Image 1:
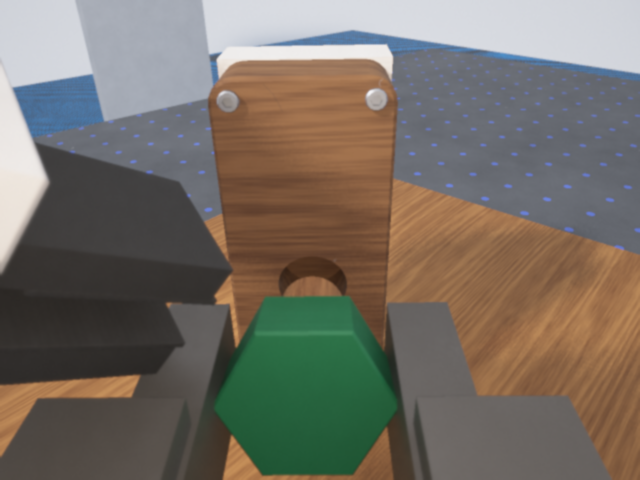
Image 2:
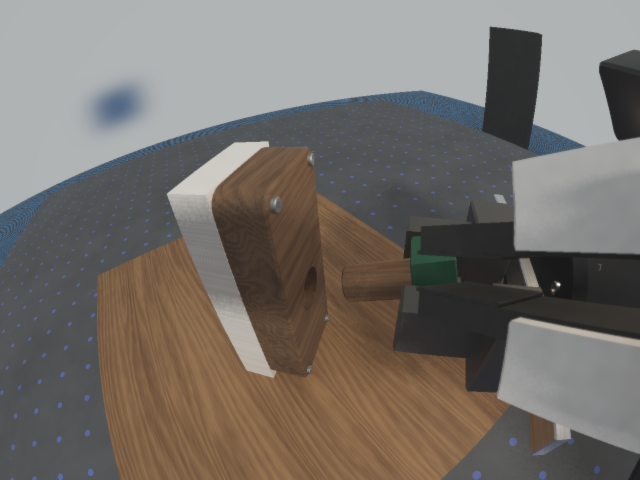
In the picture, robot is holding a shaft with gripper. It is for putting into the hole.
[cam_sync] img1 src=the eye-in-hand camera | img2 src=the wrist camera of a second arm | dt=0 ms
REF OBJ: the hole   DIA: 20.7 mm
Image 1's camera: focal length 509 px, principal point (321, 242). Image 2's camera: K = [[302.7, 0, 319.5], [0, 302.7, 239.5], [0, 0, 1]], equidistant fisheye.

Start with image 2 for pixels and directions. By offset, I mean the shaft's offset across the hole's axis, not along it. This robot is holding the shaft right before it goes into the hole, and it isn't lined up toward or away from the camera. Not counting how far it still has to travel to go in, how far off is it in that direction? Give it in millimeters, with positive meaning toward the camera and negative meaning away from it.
+4 mm
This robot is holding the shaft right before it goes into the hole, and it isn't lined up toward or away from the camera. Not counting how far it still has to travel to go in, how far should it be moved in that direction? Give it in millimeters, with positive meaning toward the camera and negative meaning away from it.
-4 mm
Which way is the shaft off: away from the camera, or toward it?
toward
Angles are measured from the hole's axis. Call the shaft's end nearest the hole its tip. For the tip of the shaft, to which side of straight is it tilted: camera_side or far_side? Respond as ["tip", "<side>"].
["tip", "far_side"]
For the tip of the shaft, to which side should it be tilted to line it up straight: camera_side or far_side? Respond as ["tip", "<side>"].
["tip", "camera_side"]
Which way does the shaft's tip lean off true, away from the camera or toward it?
Away
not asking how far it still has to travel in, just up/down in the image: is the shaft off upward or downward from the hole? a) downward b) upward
b
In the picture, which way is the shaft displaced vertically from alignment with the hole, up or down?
Up
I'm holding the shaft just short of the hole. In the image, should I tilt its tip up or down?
Up
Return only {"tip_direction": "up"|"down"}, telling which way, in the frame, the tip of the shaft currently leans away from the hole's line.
{"tip_direction": "down"}
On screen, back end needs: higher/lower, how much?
Lower, 10.6°
